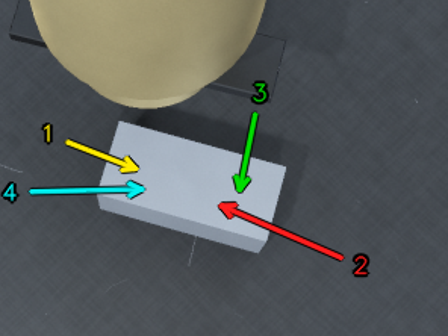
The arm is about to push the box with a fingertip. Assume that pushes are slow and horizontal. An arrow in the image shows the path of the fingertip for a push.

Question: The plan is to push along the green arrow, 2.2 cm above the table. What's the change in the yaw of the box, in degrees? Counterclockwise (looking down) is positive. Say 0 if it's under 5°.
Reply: -20
